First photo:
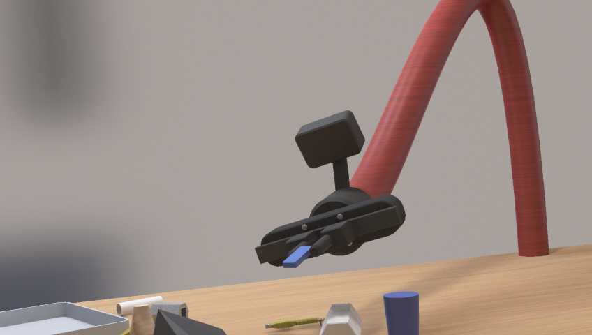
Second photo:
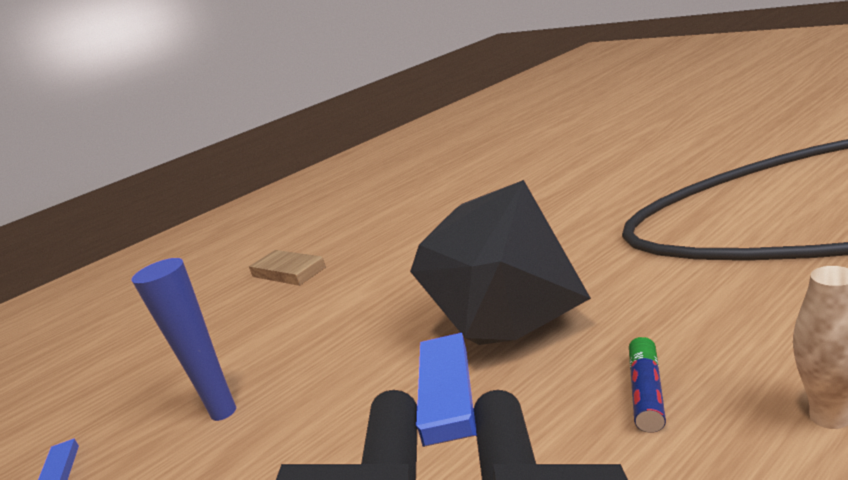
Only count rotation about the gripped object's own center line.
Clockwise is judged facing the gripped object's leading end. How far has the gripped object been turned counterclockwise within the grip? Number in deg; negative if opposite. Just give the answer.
-14

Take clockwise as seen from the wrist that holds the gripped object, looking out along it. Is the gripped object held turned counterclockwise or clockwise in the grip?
counterclockwise

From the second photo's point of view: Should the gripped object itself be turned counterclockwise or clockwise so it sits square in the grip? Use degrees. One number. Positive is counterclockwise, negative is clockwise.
-14

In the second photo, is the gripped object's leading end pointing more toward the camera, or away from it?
away
